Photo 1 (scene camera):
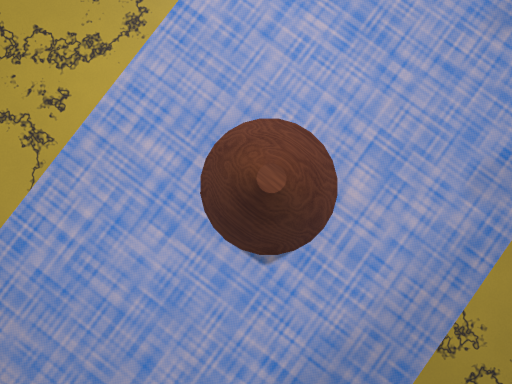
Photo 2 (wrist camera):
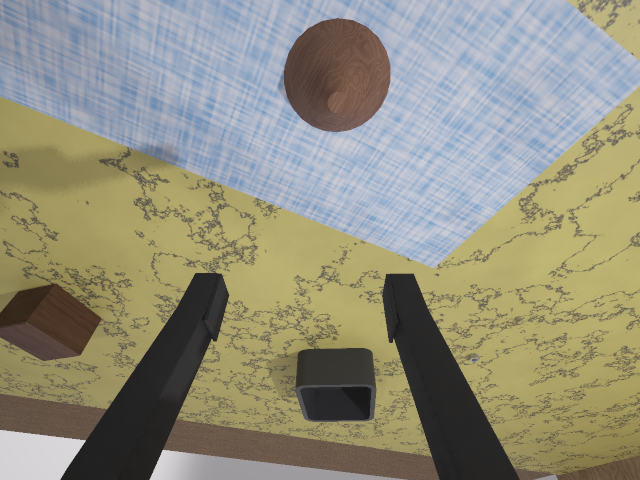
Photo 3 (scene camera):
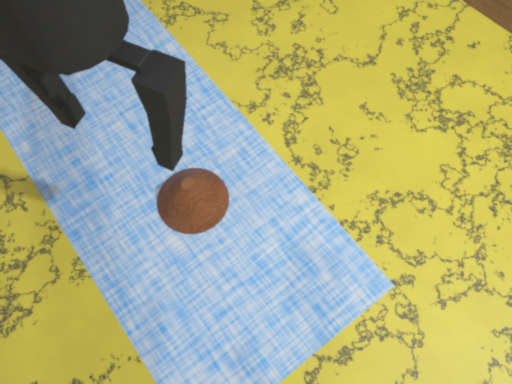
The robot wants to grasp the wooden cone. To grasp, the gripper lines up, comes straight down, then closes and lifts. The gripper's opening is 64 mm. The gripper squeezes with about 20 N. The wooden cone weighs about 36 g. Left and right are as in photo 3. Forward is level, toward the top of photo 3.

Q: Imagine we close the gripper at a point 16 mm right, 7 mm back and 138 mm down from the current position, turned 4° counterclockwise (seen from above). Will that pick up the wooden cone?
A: No.
